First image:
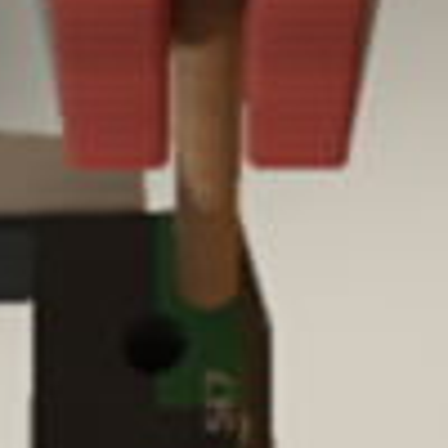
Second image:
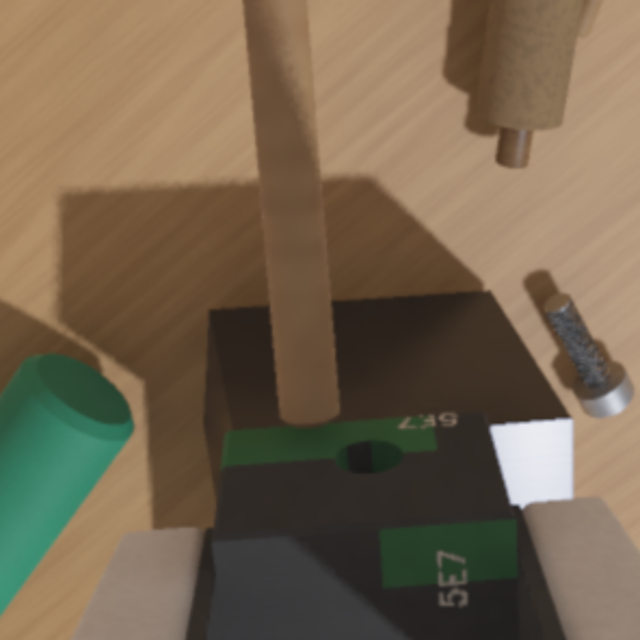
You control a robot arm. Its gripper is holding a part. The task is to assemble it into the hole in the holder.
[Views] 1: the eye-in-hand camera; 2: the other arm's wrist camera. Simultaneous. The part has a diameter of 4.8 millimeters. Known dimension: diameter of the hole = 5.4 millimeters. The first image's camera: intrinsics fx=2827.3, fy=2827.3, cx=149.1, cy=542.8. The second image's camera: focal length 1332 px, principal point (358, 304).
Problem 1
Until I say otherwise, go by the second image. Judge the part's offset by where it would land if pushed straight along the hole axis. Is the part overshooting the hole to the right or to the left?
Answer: left
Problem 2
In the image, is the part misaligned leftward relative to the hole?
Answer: Yes
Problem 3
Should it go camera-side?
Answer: Yes.
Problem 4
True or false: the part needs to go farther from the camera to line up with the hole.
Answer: False
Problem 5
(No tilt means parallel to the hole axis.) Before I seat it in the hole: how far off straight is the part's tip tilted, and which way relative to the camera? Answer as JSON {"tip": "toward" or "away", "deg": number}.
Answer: {"tip": "toward", "deg": 7}
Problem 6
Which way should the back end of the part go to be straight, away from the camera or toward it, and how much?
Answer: Toward the camera, 7 degrees.
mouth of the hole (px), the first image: (153, 343)
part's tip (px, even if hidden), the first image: (207, 282)
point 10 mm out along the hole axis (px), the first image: (135, 297)
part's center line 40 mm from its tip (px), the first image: (207, 52)
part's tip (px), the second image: (310, 420)
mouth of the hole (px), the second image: (369, 456)
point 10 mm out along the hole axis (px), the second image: (360, 339)
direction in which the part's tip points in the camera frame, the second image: [0.07, 0.96, 0.26]
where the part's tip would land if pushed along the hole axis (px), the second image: (311, 434)
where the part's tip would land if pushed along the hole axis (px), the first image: (209, 288)
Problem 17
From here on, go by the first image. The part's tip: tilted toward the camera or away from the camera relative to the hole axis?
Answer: away
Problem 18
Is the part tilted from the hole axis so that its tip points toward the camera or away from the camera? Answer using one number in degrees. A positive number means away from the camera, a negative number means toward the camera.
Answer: 2
